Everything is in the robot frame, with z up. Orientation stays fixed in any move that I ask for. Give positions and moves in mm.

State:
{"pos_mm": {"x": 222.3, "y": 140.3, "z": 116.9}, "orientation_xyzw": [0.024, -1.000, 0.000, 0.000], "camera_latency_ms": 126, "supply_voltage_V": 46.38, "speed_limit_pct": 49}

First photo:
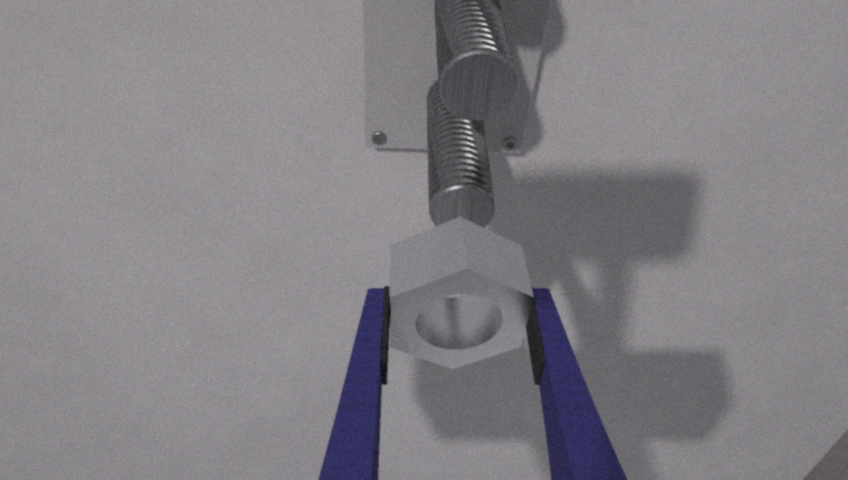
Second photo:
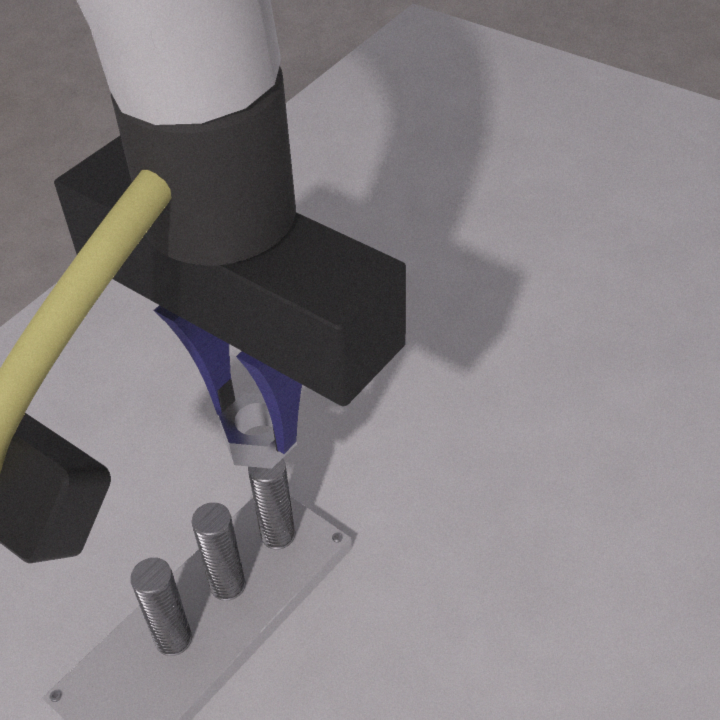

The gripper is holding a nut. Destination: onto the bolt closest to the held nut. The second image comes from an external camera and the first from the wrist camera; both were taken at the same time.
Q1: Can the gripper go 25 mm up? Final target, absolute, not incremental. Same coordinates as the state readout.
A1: {"x": 222.3, "y": 140.3, "z": 141.9}
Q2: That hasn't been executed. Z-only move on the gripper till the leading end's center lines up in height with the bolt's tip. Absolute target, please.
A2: {"x": 222.3, "y": 140.3, "z": 88.5}
